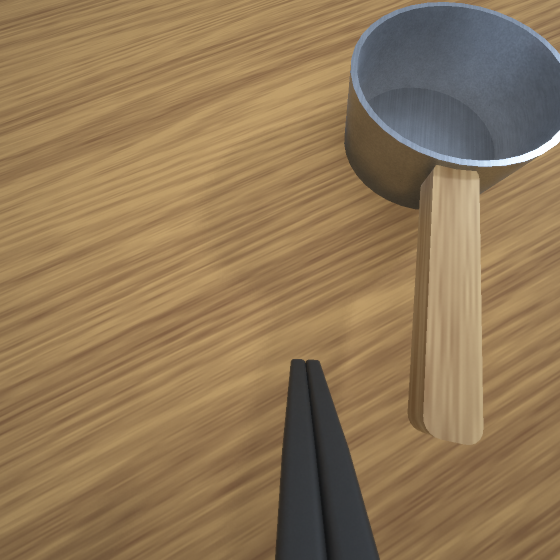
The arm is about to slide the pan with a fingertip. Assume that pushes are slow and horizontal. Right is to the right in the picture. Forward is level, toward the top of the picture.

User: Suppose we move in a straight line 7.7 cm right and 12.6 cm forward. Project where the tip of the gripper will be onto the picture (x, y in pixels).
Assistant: (442, 118)

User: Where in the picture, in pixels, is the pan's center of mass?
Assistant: (432, 133)

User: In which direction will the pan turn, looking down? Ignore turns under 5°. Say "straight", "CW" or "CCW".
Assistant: straight

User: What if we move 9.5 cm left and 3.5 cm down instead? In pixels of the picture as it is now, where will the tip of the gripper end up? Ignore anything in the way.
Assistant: (112, 367)
